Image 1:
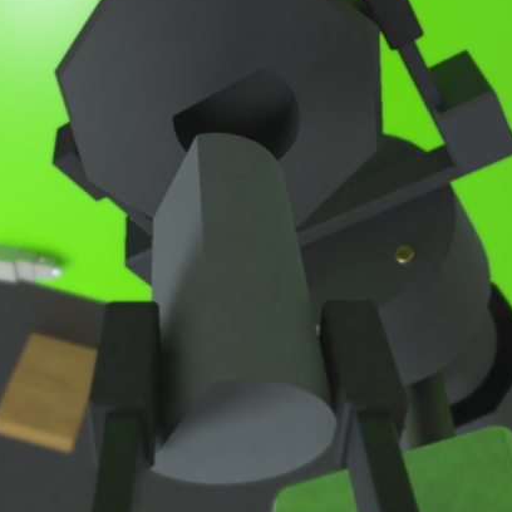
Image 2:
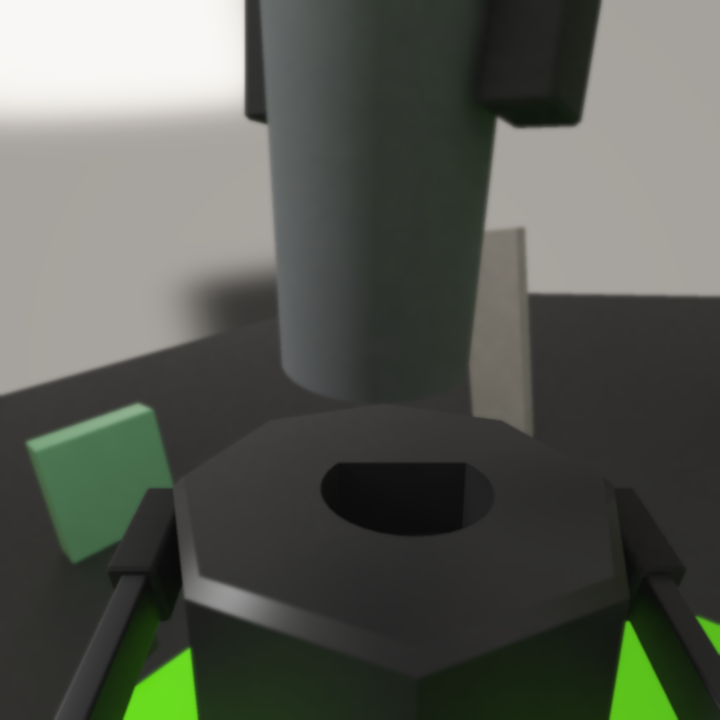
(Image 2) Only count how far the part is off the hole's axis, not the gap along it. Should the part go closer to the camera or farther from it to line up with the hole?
Farther
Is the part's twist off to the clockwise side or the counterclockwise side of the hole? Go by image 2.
counterclockwise
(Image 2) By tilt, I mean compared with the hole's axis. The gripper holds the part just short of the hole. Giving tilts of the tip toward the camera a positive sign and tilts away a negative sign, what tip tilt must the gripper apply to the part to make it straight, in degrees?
+10°
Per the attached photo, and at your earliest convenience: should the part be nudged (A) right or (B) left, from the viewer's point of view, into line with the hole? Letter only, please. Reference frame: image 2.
A
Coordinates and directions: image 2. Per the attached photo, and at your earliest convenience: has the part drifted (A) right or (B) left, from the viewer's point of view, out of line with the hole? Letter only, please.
B
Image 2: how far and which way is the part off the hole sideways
5.3 mm left
